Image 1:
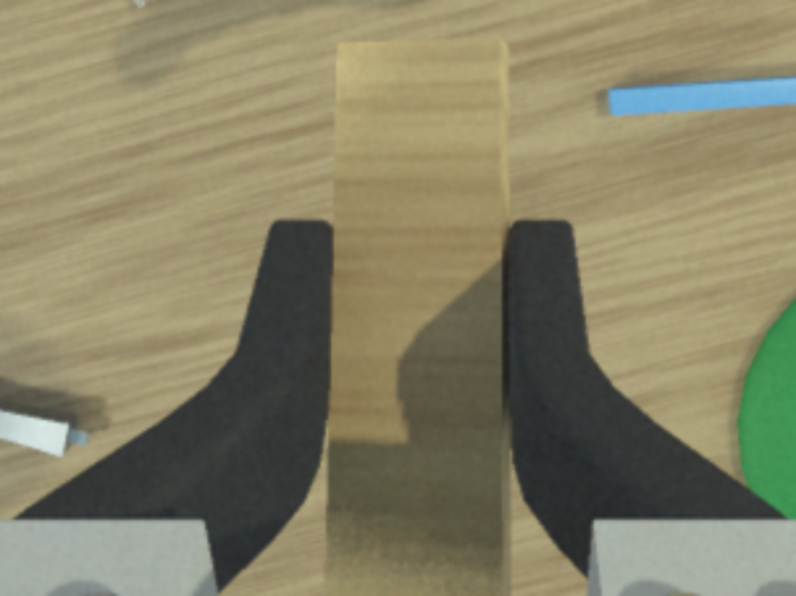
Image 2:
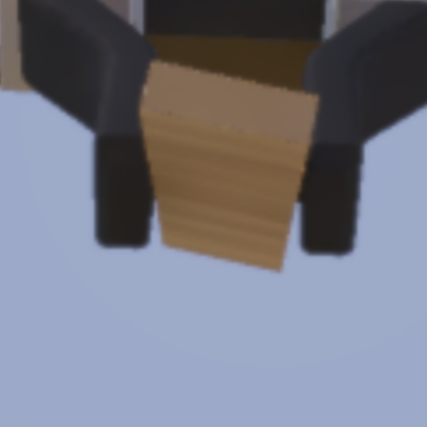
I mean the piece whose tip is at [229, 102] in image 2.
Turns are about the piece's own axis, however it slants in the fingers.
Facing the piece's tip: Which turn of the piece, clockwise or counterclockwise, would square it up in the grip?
Counterclockwise

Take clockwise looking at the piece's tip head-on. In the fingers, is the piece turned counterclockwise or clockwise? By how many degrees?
11° clockwise

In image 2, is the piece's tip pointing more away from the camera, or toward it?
Toward
